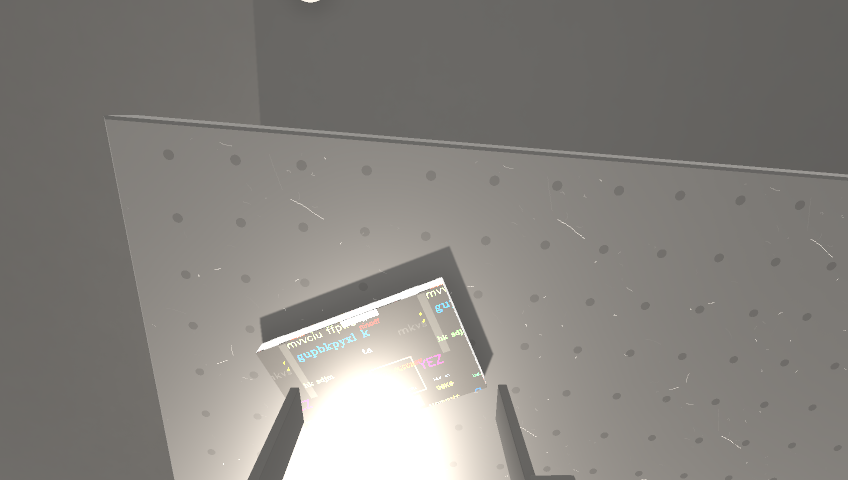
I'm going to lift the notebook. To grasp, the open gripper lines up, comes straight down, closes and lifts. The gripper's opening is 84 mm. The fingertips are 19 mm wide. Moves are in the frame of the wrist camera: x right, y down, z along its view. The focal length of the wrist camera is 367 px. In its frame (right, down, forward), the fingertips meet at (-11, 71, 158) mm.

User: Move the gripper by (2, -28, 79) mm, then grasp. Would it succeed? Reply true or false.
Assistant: false

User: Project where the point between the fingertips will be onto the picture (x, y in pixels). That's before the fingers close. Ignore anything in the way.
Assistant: (410, 306)

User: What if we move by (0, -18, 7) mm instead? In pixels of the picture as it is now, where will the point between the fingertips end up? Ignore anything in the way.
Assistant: (400, 356)

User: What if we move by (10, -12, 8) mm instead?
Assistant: (422, 368)
